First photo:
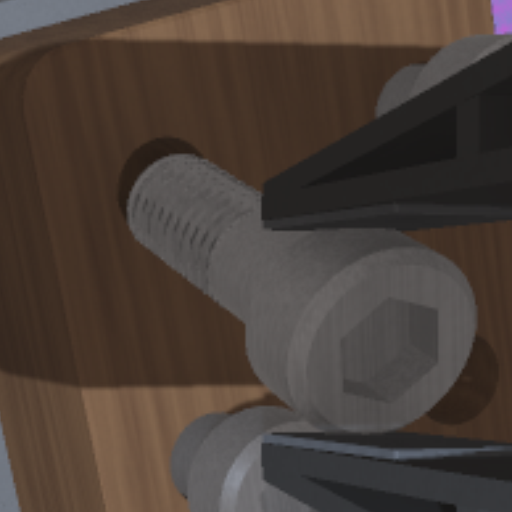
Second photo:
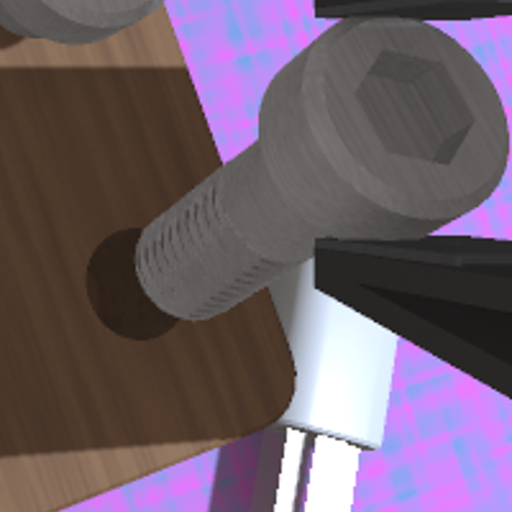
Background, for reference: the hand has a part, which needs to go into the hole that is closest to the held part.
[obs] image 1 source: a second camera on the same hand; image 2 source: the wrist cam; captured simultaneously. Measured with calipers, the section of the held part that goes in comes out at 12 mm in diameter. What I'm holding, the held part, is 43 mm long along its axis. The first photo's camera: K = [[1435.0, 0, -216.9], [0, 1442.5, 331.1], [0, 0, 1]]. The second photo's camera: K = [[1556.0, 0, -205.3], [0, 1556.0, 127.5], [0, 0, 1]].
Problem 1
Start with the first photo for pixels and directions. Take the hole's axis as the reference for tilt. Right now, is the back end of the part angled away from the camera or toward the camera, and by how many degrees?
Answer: Away from the camera, 2 degrees
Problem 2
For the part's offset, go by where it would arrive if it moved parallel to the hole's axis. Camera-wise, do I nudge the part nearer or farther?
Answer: farther
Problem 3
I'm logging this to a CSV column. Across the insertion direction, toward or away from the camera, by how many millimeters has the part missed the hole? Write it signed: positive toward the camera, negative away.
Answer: 2.1
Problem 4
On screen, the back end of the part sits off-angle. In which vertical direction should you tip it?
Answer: Up
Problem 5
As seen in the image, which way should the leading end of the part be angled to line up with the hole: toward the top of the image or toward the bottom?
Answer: bottom
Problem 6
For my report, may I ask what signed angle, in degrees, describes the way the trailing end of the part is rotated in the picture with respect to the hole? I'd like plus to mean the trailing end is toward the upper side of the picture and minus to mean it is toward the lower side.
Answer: -13°
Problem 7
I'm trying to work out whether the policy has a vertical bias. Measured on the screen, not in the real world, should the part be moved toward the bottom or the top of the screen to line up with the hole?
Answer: Top
